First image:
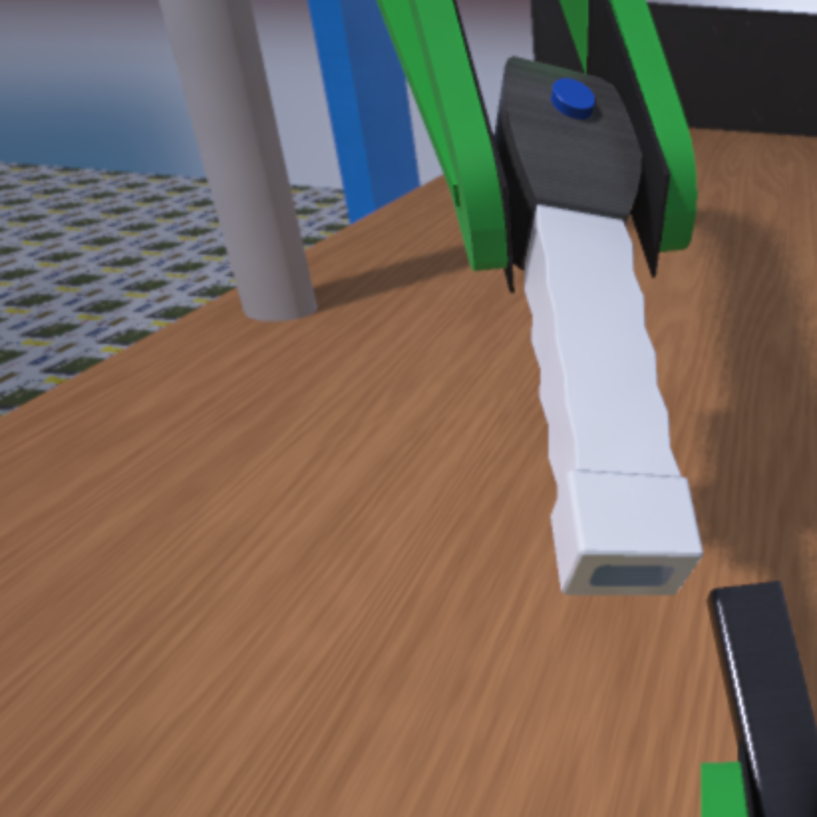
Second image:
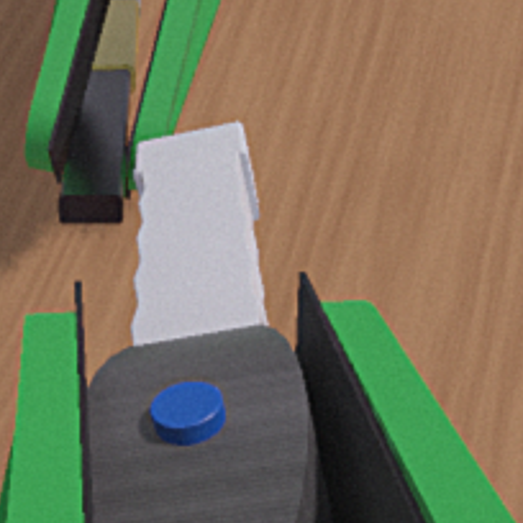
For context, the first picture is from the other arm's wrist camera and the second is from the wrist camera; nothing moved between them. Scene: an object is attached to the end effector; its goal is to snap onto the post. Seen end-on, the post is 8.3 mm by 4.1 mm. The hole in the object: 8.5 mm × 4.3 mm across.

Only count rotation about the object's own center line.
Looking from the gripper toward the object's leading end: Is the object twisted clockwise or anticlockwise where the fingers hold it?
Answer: Anticlockwise

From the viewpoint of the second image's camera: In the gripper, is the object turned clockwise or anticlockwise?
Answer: Anticlockwise
